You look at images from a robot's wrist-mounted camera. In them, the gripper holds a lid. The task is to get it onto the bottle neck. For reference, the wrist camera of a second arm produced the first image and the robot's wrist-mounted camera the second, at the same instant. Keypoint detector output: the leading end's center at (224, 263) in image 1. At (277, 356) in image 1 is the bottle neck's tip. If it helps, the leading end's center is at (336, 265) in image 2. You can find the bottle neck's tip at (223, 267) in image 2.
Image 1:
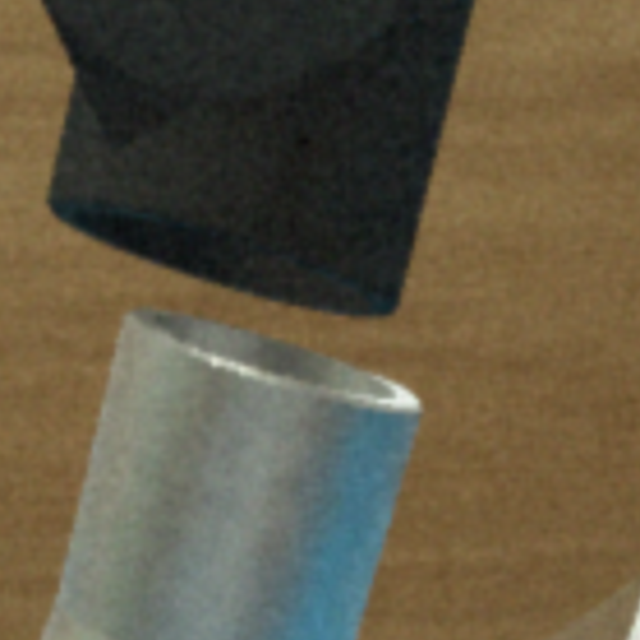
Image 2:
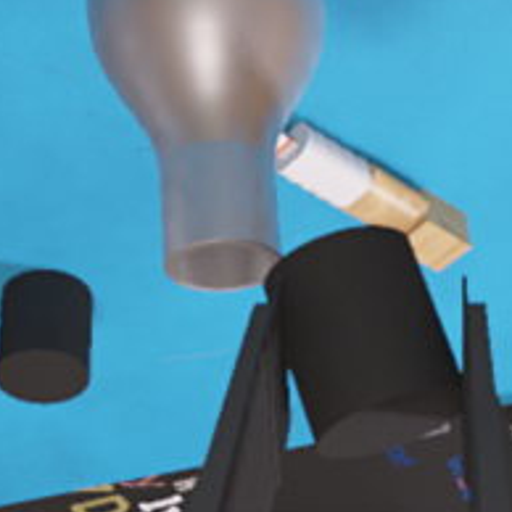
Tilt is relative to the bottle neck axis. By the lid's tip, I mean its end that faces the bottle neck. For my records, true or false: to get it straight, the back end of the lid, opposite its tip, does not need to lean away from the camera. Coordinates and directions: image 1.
True
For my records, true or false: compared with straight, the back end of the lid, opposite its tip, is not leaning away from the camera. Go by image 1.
False
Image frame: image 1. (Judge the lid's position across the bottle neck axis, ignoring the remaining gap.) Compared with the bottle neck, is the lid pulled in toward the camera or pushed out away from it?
Pushed out
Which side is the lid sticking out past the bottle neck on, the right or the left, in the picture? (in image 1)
left
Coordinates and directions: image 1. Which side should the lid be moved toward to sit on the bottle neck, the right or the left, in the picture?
right
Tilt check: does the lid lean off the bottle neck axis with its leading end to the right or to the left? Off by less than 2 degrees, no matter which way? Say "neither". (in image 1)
neither
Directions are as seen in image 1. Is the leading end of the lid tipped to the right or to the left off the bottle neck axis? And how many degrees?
1.0 degrees right
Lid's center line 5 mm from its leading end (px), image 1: (243, 183)
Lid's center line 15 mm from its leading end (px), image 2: (369, 356)
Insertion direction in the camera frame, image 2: [-0.12, -0.92, 0.37]
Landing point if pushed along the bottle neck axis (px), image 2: (335, 249)
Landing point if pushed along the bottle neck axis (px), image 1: (214, 304)
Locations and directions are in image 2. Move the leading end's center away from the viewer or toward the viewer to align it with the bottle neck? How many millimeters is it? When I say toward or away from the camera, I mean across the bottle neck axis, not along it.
3.3 mm away
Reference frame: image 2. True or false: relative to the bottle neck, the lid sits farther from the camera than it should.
False
